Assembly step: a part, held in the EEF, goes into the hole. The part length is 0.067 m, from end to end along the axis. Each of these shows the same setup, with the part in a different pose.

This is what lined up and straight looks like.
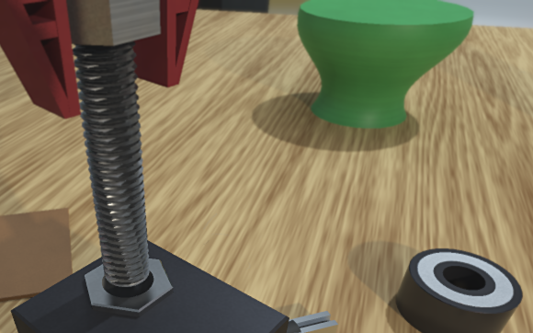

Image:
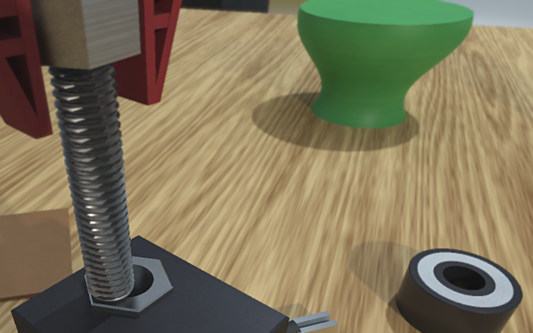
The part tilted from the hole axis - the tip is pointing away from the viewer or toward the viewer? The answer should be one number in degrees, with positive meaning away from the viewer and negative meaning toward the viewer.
3
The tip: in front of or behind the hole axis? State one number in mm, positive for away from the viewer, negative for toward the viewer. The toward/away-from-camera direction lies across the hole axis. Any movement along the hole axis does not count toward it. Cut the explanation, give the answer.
-3
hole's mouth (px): [127, 280]

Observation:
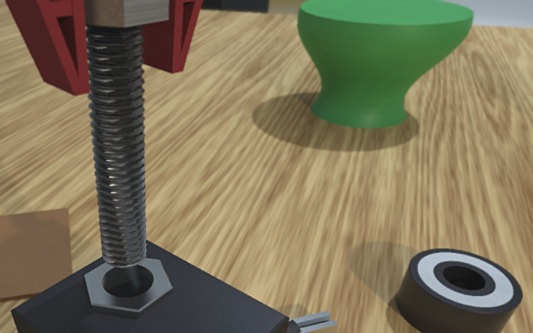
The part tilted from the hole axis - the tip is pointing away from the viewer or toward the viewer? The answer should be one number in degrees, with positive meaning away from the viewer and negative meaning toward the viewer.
0
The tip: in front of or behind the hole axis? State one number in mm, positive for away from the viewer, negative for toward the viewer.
6
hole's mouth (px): [127, 280]

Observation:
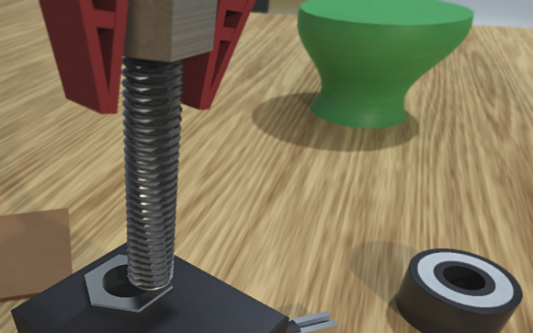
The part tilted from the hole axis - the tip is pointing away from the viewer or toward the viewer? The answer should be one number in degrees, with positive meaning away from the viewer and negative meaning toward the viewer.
2
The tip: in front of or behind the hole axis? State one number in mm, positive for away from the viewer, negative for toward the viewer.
0
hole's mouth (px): [127, 280]

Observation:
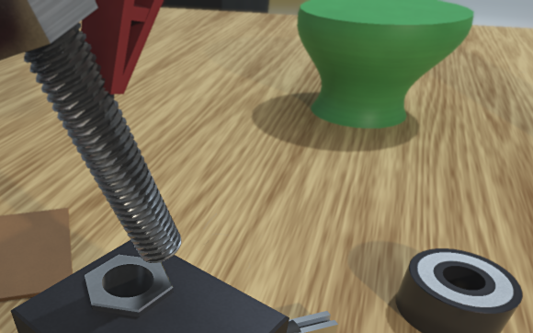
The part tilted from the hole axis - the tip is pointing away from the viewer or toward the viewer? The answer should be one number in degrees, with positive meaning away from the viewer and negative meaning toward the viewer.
6
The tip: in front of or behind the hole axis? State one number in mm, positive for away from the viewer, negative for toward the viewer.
3
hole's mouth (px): [127, 280]

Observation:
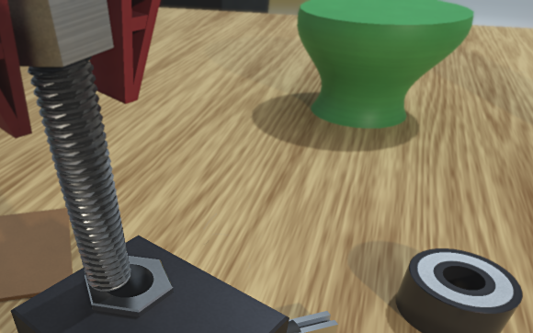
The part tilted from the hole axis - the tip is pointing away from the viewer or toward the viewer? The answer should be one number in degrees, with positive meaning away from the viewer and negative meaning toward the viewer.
3
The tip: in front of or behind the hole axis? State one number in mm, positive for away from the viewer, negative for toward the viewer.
2
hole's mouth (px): [127, 280]

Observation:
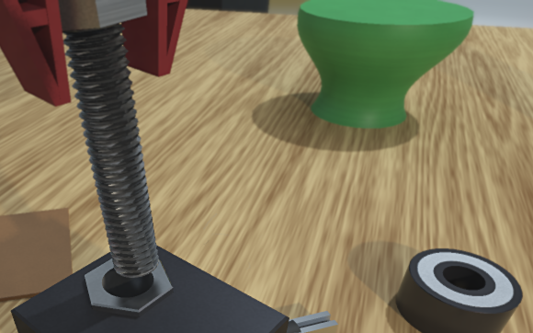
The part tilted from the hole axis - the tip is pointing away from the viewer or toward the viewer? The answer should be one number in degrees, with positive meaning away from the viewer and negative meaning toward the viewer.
-3
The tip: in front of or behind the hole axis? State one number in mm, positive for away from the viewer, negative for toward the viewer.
1
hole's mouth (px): [127, 280]

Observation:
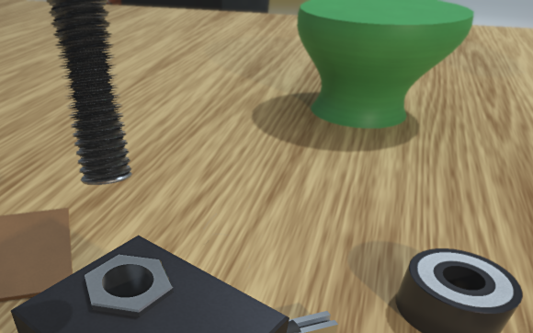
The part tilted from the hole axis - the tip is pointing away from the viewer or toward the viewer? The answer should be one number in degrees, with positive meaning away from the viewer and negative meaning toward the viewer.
-16
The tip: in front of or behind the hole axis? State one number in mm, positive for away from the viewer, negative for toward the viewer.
4
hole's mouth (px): [127, 280]
